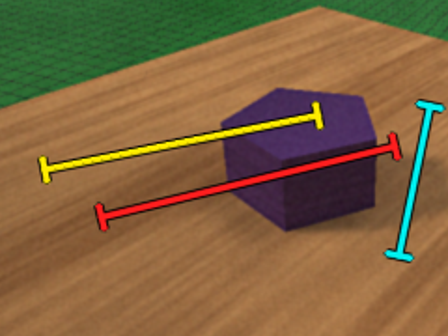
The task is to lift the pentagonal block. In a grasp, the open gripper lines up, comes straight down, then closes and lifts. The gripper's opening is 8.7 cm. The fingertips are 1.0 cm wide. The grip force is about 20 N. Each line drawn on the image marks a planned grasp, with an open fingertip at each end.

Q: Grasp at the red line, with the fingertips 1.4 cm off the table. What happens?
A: It's held firmly, and lifts cleanly.
